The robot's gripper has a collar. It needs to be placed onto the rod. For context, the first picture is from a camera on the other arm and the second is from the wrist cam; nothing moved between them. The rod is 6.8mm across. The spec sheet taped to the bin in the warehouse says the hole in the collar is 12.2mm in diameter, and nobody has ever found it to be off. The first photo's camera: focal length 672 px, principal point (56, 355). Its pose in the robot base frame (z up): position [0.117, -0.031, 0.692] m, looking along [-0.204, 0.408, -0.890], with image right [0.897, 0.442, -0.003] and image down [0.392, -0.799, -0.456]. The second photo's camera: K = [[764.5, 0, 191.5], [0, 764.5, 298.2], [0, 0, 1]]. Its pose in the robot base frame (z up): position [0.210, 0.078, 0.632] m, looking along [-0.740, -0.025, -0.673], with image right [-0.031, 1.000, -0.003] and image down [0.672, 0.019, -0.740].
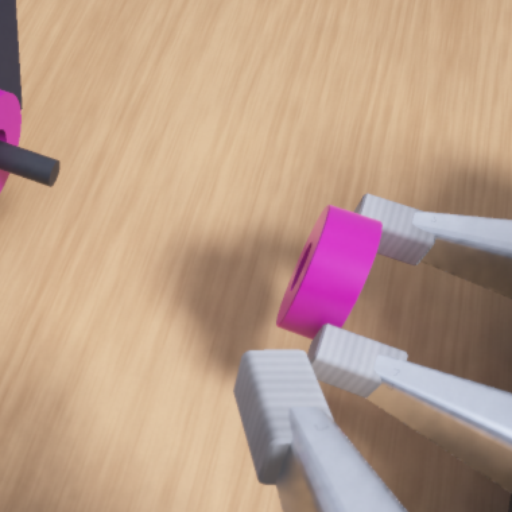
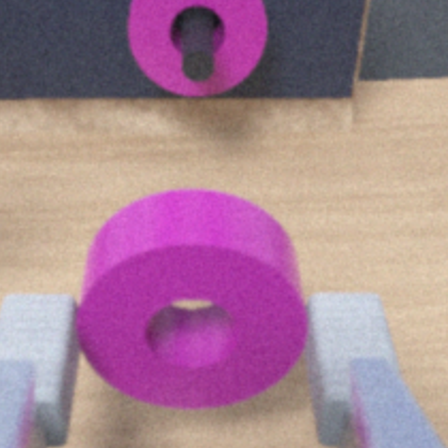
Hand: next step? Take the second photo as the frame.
It's lined up and straight, so guide it straight on.
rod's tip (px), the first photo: (54, 173)
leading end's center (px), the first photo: (301, 266)
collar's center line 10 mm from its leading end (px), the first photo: (343, 281)
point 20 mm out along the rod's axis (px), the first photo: (129, 199)
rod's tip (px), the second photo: (198, 67)
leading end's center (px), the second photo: (191, 276)
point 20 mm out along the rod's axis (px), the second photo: (198, 116)
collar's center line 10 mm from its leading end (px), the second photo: (192, 325)
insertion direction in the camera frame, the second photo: [0.00, -0.67, 0.74]
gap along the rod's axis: 63.6 mm
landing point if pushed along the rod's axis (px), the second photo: (191, 71)
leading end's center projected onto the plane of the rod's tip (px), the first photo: (52, 180)
